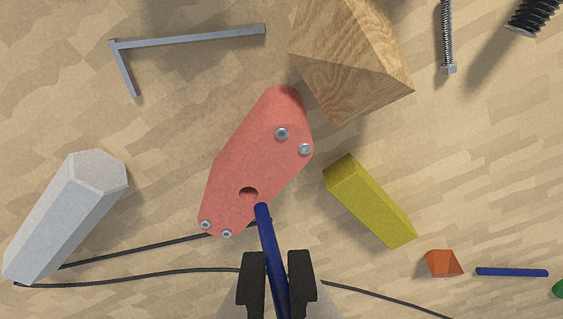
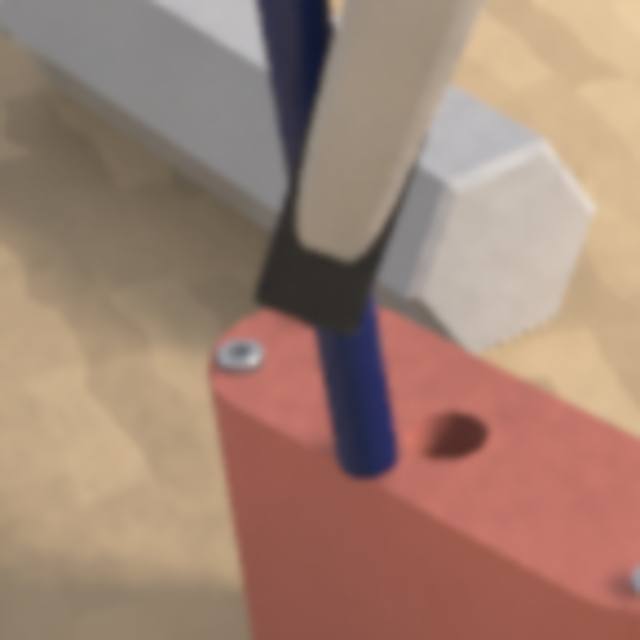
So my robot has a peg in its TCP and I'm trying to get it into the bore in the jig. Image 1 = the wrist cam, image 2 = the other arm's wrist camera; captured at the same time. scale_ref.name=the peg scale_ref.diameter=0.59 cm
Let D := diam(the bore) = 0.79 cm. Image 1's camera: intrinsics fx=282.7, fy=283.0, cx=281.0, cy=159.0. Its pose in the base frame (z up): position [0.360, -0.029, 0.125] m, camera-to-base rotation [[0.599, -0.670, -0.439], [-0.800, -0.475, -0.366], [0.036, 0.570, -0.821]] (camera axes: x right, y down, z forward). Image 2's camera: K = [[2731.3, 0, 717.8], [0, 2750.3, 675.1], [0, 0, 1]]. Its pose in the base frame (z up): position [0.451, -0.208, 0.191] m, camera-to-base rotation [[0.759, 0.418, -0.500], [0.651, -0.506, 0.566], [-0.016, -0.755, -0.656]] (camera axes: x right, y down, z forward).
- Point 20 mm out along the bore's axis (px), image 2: (430, 254)
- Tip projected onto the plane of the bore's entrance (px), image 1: (260, 206)
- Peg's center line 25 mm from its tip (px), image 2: (335, 259)
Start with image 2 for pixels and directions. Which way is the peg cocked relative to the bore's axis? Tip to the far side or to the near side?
Far side
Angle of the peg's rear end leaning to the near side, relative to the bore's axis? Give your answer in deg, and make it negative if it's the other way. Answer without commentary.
11
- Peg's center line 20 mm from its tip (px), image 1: (269, 245)
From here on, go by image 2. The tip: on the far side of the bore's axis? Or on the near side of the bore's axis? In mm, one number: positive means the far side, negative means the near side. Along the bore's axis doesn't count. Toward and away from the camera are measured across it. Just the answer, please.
-3.0
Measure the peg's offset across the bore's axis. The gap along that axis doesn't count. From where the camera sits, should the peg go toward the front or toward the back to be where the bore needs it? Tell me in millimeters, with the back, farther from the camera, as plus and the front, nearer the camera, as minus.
+3.0 mm
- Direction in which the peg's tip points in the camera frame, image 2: [0.01, 0.62, 0.79]
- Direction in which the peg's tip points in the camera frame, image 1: [-0.22, -0.54, 0.81]
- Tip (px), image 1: (260, 207)
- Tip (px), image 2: (368, 456)
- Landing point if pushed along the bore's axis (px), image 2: (368, 463)
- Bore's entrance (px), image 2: (448, 436)
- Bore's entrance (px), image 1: (248, 194)
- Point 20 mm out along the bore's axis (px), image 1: (245, 232)
